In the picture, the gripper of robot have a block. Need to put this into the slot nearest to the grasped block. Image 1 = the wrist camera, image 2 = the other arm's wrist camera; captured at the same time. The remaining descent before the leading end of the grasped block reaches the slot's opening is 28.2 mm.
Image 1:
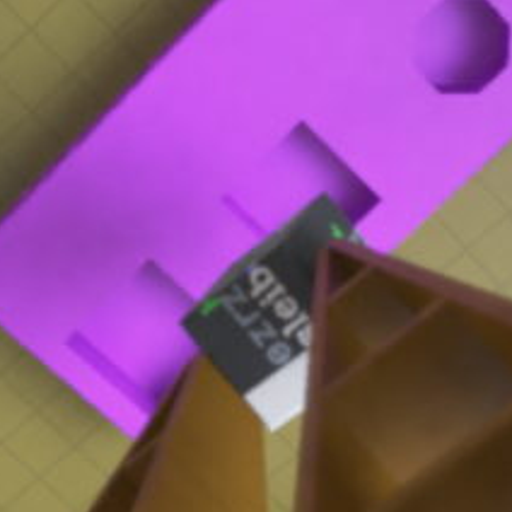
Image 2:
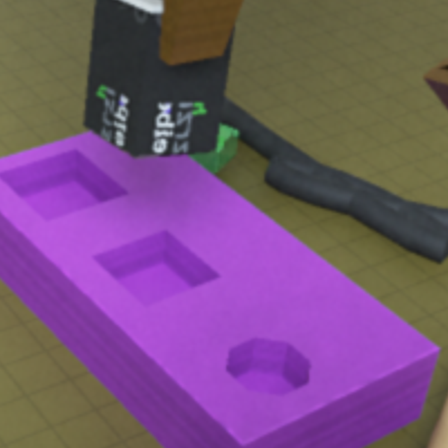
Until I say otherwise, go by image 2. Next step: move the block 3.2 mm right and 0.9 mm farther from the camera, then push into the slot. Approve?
Not yet. Tilt the block's rear end 2° left and 14° closer to the camera, pivoting on its leading end. Twist it 4° counterclockwise, as seen from its rear end. Then make that move, and push it straight in.
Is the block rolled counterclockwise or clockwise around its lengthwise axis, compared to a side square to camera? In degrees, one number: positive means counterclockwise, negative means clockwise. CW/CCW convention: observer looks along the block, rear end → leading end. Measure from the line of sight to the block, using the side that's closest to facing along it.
35
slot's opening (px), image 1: (301, 200)
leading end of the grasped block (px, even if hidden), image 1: (317, 275)
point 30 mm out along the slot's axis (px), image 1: (309, 258)
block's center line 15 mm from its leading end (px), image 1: (295, 311)
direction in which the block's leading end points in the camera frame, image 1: [0.21, -0.32, 0.92]
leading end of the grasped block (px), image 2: (148, 141)
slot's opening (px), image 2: (156, 266)
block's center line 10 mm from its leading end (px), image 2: (155, 86)
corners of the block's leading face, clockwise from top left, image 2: (88, 131), (161, 125), (209, 152), (135, 159)
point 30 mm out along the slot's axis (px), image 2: (167, 131)
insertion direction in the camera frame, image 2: [-0.06, 0.76, 0.64]
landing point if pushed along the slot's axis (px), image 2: (139, 267)
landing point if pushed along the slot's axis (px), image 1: (309, 219)
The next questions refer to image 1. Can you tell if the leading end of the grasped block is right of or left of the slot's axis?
right
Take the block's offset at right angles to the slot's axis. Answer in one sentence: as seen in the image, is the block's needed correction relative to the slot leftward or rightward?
Its needed correction is leftward.
